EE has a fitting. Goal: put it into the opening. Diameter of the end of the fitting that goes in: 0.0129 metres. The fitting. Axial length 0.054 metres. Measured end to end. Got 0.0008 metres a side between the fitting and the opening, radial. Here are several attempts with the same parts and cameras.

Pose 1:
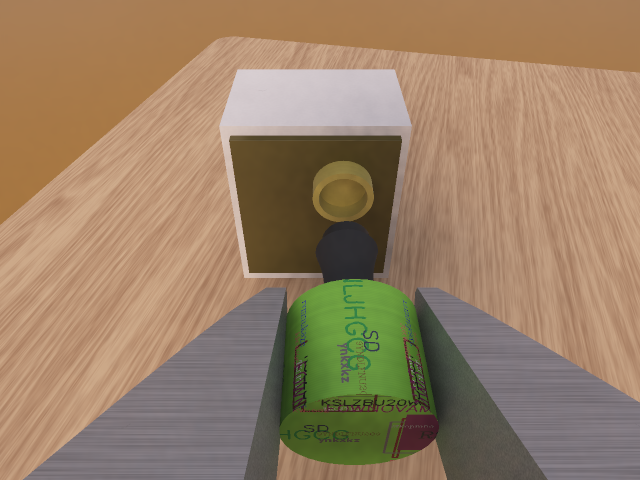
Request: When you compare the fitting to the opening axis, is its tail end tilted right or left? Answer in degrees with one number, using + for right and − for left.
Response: 0
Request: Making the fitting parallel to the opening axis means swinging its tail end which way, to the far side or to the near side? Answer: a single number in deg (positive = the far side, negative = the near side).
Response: 0
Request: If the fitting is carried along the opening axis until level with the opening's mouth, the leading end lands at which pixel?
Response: [343, 198]

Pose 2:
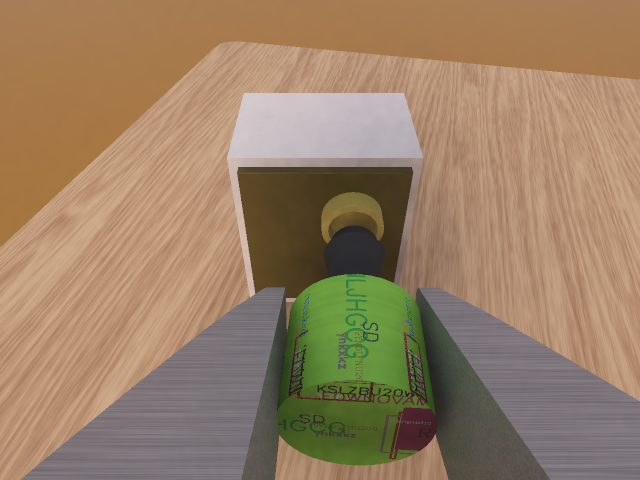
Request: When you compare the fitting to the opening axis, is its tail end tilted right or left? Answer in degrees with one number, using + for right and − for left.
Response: -3
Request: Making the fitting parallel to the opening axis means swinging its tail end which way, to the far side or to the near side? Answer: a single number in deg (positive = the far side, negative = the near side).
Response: 5
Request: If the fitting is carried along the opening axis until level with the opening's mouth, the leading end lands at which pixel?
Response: [352, 220]

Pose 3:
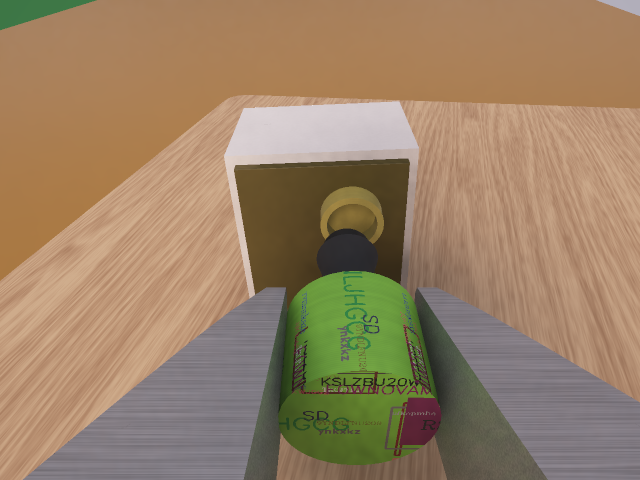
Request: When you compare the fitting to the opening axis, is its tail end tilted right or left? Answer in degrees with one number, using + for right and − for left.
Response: 0
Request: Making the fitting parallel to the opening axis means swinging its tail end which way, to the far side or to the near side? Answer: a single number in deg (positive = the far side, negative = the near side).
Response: 0
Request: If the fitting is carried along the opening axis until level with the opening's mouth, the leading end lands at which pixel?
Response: [345, 230]

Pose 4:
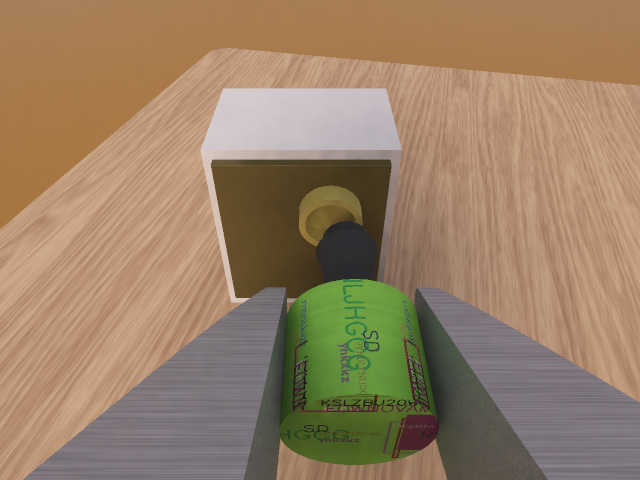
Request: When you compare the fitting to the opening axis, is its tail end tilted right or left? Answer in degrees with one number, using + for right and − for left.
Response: 0
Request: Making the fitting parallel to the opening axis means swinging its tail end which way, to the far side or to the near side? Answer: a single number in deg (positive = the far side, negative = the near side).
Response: -1
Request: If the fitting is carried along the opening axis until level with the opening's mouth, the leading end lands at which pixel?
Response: [344, 220]

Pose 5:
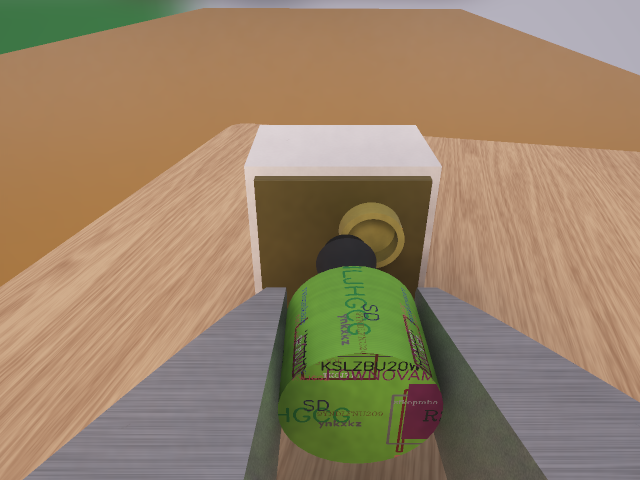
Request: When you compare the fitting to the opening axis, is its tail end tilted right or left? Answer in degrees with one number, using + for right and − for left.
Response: 0
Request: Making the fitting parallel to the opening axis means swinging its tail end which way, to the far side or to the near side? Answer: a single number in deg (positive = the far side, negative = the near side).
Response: 0
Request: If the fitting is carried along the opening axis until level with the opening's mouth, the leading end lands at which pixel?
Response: [344, 248]
